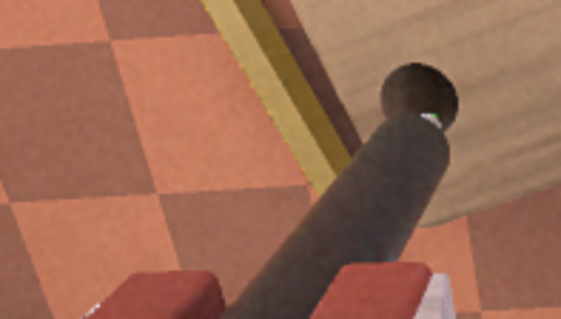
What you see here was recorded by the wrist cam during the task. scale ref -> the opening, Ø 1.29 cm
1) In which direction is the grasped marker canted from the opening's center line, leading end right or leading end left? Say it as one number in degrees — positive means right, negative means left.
0
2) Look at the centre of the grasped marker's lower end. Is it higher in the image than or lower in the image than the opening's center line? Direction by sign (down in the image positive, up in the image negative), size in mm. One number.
0.1
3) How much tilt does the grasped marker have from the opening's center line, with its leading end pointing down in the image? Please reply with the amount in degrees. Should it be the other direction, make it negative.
-1
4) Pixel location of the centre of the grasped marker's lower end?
(434, 117)
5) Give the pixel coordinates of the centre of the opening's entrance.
(419, 101)
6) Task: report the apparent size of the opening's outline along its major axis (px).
81
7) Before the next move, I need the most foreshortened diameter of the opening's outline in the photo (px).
73
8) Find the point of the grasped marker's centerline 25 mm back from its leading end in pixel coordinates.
(393, 177)
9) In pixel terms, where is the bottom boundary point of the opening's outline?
(423, 139)
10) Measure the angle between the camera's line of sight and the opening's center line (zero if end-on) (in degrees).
21
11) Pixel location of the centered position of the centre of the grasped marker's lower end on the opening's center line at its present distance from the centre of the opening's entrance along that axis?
(407, 116)
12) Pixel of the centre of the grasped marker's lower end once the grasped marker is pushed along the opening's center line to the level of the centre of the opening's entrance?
(444, 102)
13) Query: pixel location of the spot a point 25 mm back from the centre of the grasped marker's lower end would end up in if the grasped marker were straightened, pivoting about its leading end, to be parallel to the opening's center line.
(394, 172)
